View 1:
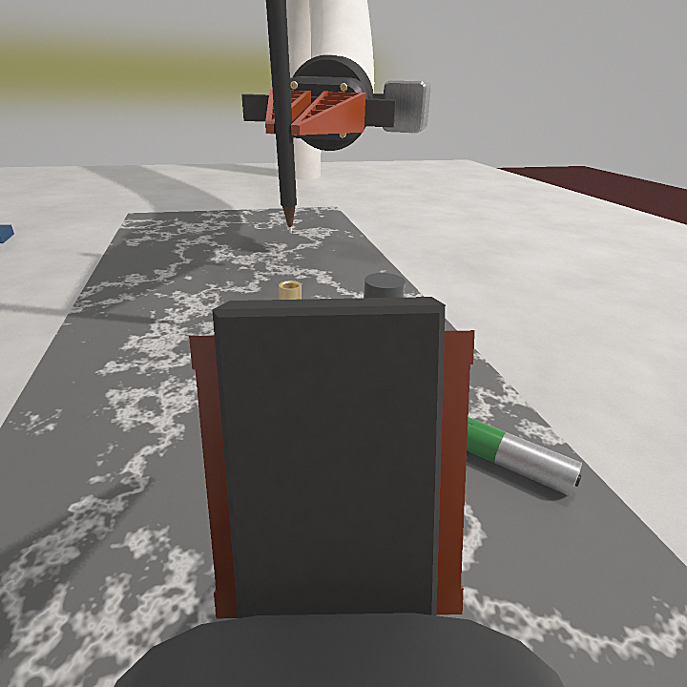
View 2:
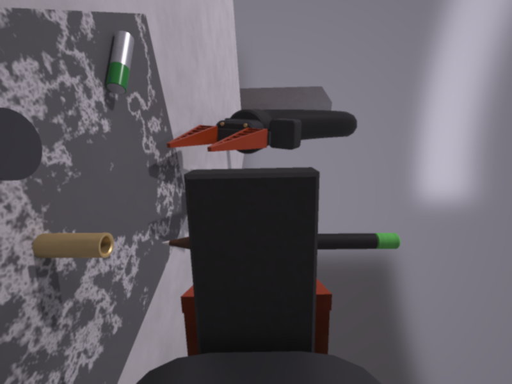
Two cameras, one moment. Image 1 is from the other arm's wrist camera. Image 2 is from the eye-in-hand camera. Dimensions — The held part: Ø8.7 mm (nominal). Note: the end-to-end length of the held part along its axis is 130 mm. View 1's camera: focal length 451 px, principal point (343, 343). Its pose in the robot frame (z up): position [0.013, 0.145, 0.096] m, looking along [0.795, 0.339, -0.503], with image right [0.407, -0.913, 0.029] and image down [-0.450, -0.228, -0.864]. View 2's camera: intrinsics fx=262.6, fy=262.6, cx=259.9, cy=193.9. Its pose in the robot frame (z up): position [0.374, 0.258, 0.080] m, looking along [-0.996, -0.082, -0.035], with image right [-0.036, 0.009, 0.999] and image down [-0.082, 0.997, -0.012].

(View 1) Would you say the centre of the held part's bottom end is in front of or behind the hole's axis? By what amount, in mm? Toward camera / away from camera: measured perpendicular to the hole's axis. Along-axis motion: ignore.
0.1 mm behind
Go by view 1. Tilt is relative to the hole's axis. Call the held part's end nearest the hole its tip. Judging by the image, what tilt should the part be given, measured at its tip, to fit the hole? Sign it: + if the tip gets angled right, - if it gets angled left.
-2°
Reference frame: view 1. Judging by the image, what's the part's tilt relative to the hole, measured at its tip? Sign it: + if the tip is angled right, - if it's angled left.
2°
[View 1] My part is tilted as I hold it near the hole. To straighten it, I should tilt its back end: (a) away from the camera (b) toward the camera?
a
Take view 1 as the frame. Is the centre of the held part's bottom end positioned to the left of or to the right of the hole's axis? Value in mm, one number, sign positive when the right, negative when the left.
1.2
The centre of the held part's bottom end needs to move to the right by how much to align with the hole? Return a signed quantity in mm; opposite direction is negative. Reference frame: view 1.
-1.2
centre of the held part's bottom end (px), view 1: (290, 233)
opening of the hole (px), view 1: (290, 285)
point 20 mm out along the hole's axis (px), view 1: (289, 252)
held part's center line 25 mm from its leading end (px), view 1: (287, 187)
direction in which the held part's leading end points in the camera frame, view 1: [0.00, 0.84, 0.55]
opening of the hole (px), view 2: (106, 245)
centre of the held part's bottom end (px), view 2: (162, 243)
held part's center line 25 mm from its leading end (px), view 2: (208, 242)
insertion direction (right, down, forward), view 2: [-1.00, 0.01, 0.04]
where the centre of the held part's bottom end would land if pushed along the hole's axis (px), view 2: (106, 243)
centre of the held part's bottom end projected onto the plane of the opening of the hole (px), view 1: (292, 284)
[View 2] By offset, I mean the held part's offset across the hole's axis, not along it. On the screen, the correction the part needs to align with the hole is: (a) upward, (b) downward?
(b) downward
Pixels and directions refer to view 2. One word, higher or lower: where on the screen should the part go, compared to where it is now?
lower
